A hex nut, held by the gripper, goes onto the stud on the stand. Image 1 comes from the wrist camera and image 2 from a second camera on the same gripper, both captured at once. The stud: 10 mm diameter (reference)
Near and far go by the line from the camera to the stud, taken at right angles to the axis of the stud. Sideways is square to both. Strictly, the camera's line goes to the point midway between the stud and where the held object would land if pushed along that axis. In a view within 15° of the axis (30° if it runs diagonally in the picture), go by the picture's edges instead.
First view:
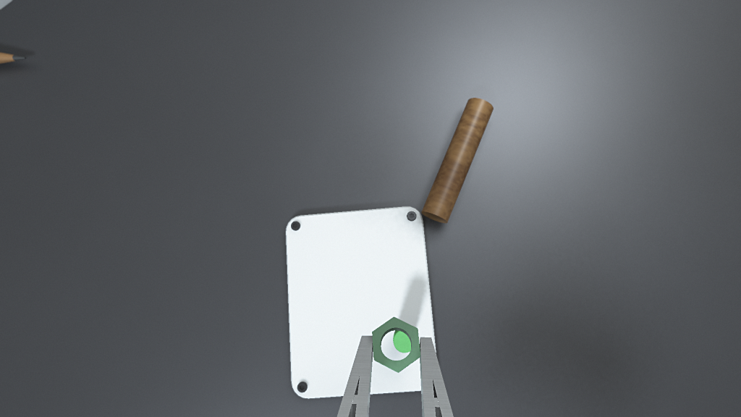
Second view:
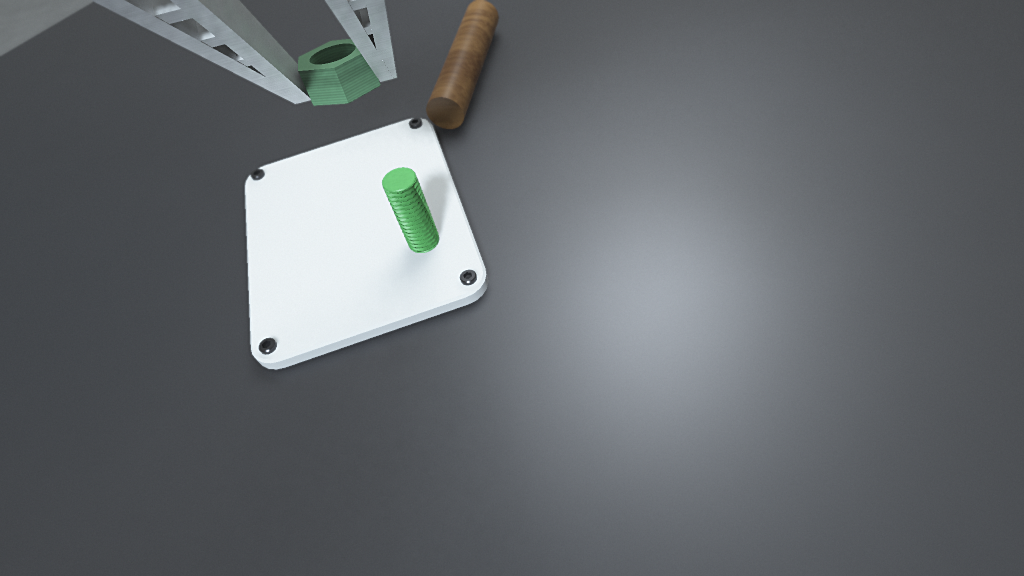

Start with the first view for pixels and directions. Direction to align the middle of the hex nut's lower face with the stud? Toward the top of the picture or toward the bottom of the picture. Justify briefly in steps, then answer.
Leading end at (396, 345), stud at (404, 341)
Gap along the axis ≈ 29.1 mm
Pushed straight on, it lands at (396, 338)
Its miss has a component of 2.2 px toward the top of the picture
Scale that way ≈ 2.45 px/mm
Offset = 2.2 / 2.45 = 0.9 mm
Answer: down

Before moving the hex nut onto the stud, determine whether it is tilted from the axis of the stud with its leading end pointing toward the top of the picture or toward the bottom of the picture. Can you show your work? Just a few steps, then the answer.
Leading end at (396, 345)
10 mm back along its center line: (396, 343)
If it were straight, that would be at (396, 348)
The difference has a component of 5.4 px toward the top of the picture
At about 3.06 px/mm, that's 5.4 / 3.06 = 1.8 mm
Its rear end leans asin(1.8 / 10) = 10° that way, so its leading end points toward the bottom of the picture
Answer: down

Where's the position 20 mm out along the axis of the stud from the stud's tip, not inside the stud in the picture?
(405, 345)

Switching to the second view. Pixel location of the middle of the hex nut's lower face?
(346, 88)

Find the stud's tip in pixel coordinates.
(398, 178)

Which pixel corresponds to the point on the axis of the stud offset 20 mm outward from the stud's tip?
(373, 118)

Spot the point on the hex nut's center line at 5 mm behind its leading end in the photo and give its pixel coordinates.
(338, 68)

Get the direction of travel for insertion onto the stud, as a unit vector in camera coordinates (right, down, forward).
[0.16, 0.60, 0.78]

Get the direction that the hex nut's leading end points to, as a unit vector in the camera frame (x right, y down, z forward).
[0.19, 0.72, 0.66]

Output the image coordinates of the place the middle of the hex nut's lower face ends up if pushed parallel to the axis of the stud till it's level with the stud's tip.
(385, 179)

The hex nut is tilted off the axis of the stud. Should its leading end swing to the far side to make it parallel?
yes

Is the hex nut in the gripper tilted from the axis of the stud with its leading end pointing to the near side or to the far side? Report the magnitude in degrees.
10 degrees to the near side
